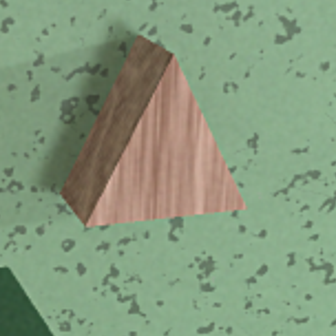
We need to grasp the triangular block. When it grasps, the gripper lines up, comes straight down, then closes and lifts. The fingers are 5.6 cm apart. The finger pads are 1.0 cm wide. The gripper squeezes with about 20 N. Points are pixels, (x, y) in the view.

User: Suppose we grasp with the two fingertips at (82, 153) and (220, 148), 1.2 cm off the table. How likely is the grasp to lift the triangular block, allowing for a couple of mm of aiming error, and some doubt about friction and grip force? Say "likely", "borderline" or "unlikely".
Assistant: borderline
